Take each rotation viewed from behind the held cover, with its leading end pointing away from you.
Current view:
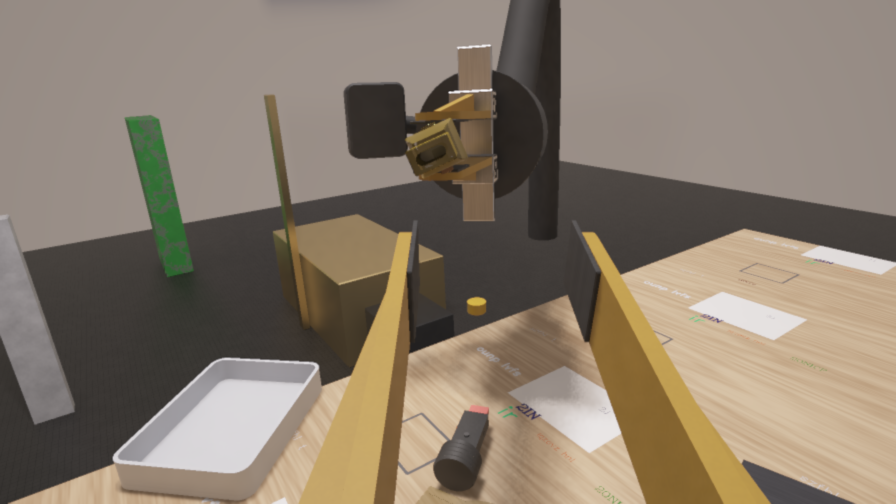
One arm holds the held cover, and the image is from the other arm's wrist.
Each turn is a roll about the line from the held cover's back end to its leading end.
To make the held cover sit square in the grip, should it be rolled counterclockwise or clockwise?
Counterclockwise
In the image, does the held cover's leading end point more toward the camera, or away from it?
Toward
